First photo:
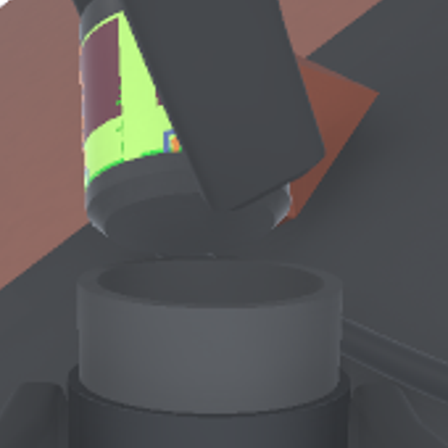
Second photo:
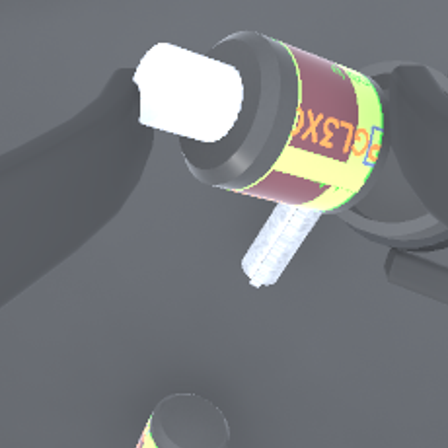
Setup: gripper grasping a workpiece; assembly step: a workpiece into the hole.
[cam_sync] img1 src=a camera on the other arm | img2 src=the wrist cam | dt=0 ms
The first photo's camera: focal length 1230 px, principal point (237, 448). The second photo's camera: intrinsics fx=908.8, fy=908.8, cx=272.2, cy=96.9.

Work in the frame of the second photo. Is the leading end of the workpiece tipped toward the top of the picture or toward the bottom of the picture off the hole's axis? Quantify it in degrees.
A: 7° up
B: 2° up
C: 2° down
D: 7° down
D
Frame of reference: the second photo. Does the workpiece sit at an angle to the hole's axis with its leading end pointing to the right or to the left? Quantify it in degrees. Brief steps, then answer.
Leading end at (346, 144)
30 mm back along its center line: (209, 100)
If it were straight, that would be at (289, 110)
The difference has a component of 90.1 px to the left
At about 6.23 px/mm, that's 90.1 / 6.23 = 14.5 mm
Its rear end leans asin(14.5 / 30) = 29° that way, so its leading end points to the right
So: Right, 29°
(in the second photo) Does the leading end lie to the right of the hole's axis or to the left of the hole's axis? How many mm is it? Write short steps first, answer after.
Leading end at (346, 144), hole at (391, 146)
Gap along the axis ≈ 5.3 mm
Pushed straight in, it lands at (354, 149)
Its miss has a component of 37.6 px to the left
Scale that way ≈ 5.47 px/mm
Offset = 37.6 / 5.47 = 6.9 mm
So: Left, 6.9 mm
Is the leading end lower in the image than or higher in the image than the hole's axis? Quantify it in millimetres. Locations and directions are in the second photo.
Lower, 0.2 mm
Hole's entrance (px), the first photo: (210, 279)
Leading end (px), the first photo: (189, 226)
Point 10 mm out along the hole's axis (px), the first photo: (211, 194)
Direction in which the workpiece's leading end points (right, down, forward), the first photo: [0.06, 0.98, -0.18]
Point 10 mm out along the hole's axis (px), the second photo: (378, 136)
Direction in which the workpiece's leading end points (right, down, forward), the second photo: [0.75, 0.26, 0.61]
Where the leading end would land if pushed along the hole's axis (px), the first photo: (189, 269)
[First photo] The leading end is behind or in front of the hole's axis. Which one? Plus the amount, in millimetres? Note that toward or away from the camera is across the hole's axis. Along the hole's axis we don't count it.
Behind, 6.4 mm
